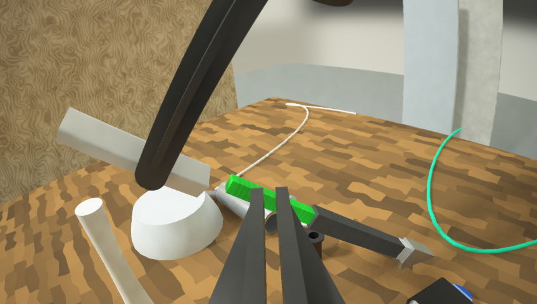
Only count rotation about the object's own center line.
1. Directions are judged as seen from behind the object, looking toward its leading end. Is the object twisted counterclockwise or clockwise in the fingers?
clockwise

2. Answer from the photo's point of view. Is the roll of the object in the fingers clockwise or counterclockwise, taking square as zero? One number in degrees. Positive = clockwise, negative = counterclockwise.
26

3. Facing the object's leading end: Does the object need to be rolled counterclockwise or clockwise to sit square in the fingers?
clockwise

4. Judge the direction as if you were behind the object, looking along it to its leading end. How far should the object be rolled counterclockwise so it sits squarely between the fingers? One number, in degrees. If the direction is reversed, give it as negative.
26
